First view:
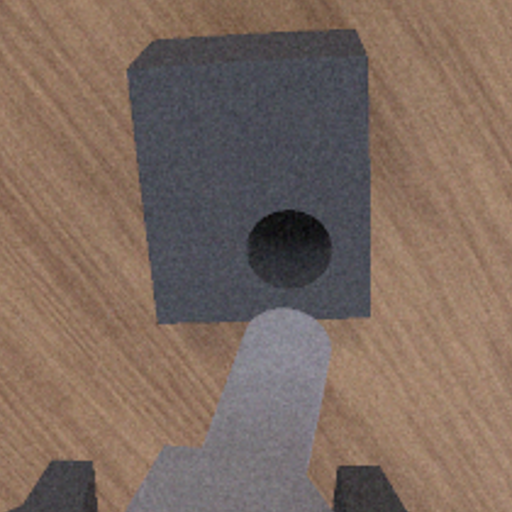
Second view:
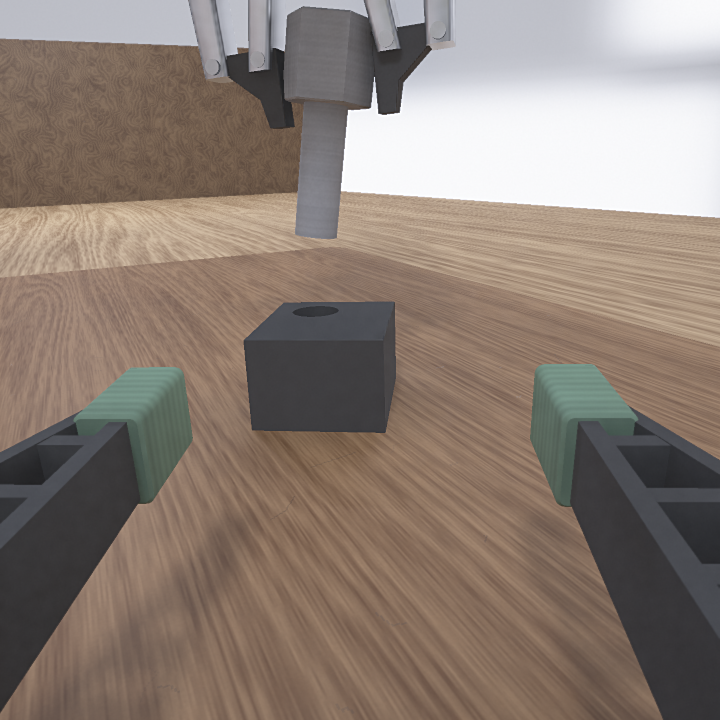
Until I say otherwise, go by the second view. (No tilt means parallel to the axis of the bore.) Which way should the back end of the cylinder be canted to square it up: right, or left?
It should be canted left.

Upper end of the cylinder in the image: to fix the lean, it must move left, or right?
left

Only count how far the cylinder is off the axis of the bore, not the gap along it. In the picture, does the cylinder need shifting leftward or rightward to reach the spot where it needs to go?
It needs shifting leftward.

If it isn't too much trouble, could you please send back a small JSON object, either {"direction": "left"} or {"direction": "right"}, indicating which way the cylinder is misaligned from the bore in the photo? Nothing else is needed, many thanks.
{"direction": "right"}

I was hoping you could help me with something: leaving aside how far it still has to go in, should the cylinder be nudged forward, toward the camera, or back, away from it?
forward

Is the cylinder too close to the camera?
No.
